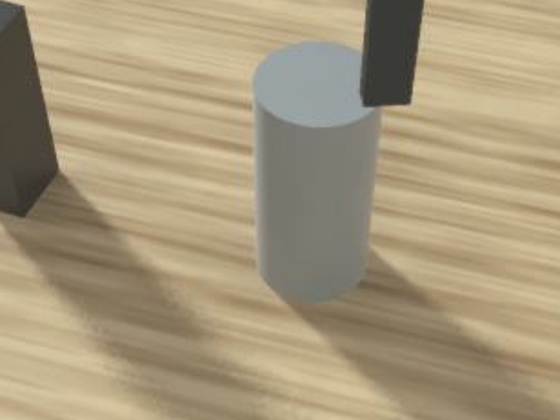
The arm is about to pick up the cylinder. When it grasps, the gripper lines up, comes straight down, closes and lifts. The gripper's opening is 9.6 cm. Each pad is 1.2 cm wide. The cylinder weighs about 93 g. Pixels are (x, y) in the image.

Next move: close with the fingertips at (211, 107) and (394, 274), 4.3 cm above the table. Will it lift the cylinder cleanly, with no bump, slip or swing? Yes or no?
Yes
